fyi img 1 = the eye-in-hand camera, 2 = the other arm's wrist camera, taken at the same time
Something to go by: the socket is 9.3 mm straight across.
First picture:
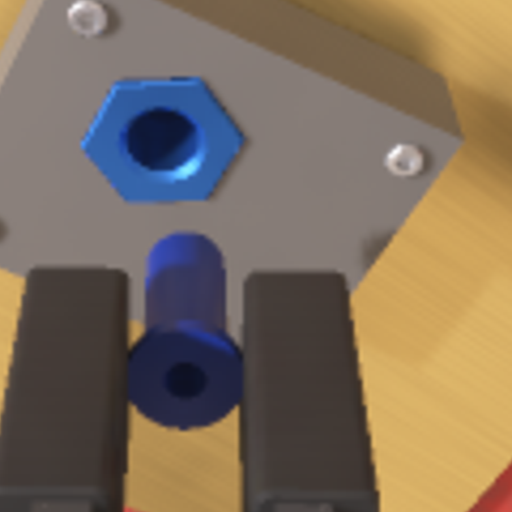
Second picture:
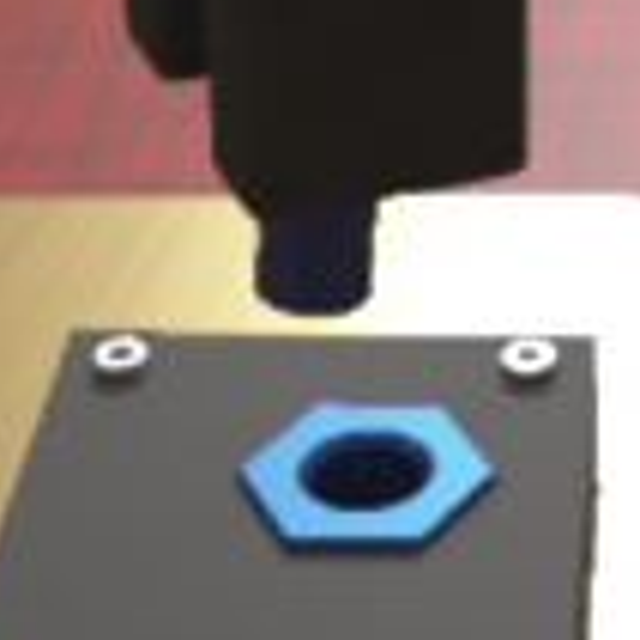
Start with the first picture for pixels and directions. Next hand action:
Swing the held insert's back end 7 degrees further from the camera, pivoting on its tip. Move the held insert 3.1 mm to the left and 4.1 mm nearer to the camera. Then guide it straight in.
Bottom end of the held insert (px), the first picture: (185, 266)
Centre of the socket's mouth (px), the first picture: (162, 145)
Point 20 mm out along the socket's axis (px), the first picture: (159, 239)
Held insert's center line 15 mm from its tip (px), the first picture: (185, 336)
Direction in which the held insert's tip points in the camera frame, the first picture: [-0.02, -0.45, 0.89]
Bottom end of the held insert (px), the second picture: (313, 289)
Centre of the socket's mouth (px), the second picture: (366, 469)
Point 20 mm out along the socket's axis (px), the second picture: (351, 252)
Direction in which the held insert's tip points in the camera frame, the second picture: [-0.10, 0.92, 0.39]
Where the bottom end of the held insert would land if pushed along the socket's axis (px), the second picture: (330, 504)
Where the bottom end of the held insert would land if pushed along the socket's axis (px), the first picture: (186, 172)
